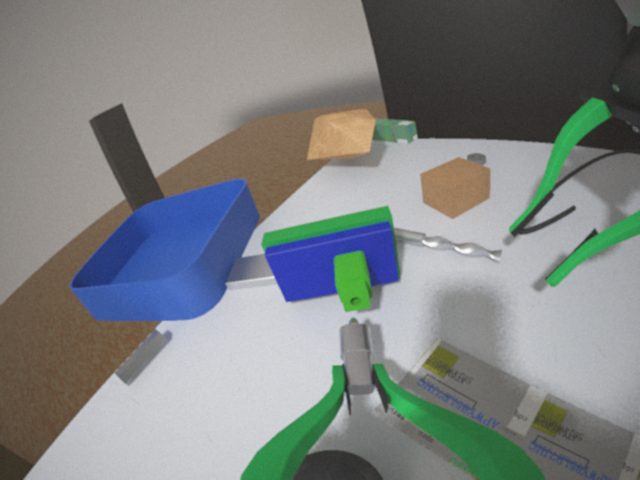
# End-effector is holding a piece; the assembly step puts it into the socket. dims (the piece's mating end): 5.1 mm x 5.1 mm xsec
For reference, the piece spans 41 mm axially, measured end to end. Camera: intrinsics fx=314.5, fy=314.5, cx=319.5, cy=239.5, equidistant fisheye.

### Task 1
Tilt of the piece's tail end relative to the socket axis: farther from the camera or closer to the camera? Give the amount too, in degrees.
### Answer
0°
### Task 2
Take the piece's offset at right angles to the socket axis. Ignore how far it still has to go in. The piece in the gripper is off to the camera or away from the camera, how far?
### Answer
Away from the camera, 4 mm.
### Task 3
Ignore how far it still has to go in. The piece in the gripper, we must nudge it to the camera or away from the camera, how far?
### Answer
To the camera, 4 mm.
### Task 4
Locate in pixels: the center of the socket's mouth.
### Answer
[355, 301]
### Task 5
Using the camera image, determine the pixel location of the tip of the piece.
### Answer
[353, 319]
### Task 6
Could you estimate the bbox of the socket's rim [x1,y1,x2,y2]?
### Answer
[349, 297, 361, 305]
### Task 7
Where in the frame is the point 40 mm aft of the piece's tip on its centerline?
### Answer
[359, 388]
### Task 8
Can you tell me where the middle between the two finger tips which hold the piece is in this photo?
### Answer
[357, 367]
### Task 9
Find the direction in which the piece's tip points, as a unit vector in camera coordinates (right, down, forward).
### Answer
[0.00, -0.57, 0.82]
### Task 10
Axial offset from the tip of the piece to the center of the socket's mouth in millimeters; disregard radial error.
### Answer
9 mm
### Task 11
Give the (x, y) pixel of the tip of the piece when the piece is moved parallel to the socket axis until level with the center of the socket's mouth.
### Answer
[352, 306]
